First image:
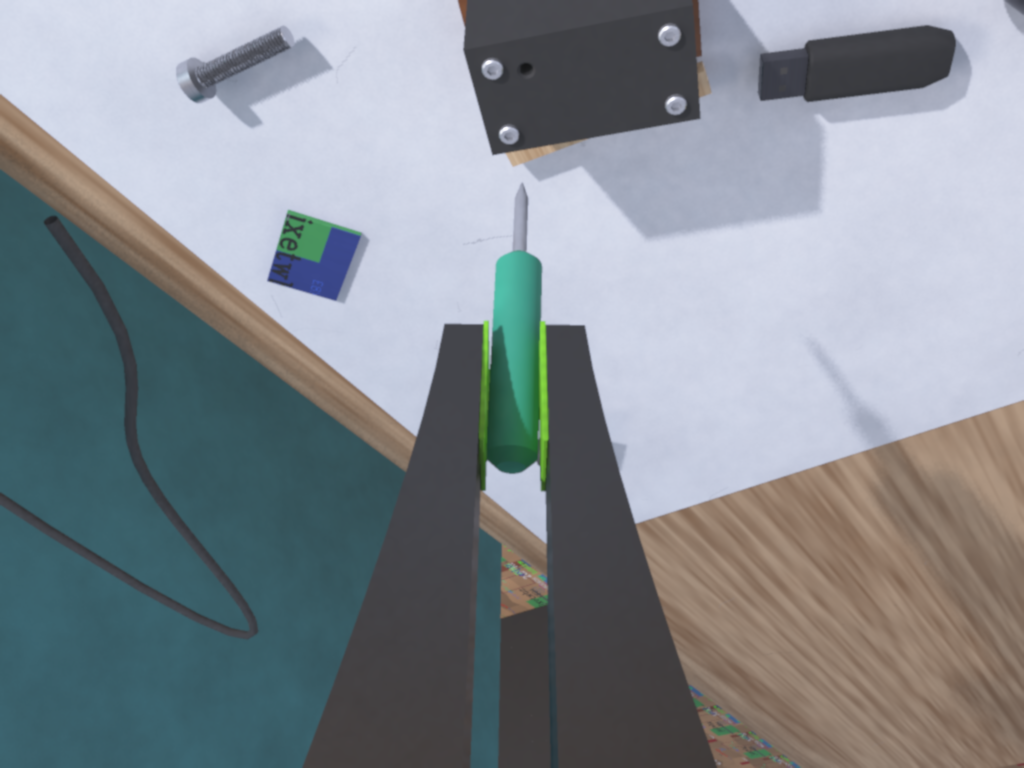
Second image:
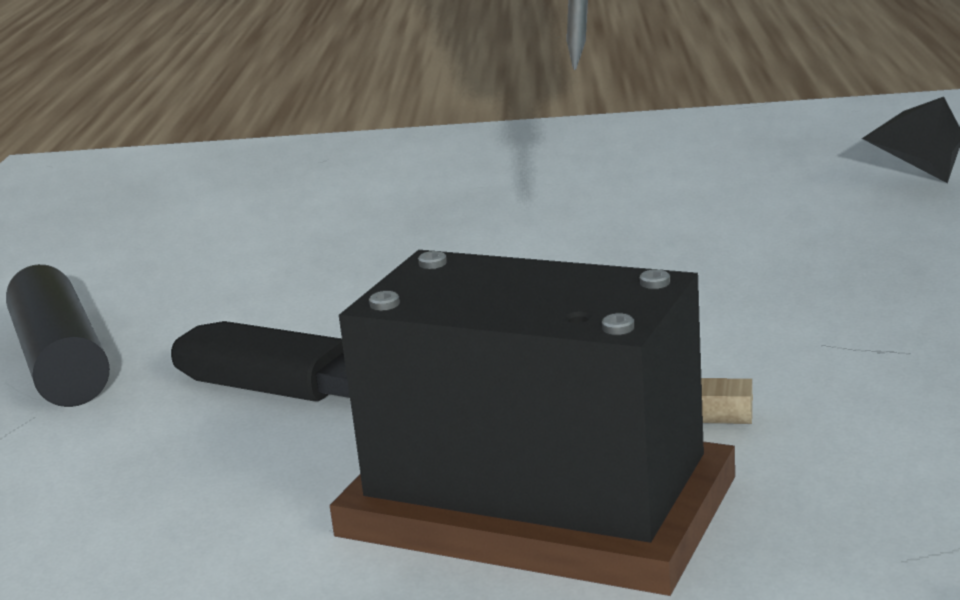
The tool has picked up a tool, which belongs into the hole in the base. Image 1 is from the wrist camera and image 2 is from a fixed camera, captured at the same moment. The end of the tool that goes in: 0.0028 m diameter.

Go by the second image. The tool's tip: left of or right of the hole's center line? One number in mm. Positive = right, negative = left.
1.9
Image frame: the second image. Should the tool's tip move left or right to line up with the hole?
Left
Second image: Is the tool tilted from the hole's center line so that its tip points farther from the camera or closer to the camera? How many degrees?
7° closer
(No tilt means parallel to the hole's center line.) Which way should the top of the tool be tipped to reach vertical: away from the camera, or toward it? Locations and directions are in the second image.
toward
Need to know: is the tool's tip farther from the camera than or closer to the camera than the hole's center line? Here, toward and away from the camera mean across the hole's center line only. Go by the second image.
Farther
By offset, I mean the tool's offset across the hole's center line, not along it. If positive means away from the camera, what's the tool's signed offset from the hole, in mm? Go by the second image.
+1.2 mm
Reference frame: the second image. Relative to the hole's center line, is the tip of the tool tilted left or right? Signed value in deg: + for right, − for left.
-7
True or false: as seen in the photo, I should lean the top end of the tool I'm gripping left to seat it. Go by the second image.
True
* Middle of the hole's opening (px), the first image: (526, 70)
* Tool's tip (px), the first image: (522, 183)
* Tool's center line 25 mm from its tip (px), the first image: (518, 283)
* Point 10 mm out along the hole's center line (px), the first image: (526, 95)
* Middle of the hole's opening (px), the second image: (578, 317)
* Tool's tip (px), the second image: (574, 69)
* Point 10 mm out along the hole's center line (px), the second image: (574, 256)
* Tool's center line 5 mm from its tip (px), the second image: (576, 34)
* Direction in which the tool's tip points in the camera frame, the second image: [-0.03, 0.96, 0.28]
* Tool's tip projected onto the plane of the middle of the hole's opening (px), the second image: (590, 313)
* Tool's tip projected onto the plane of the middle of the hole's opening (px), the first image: (522, 78)
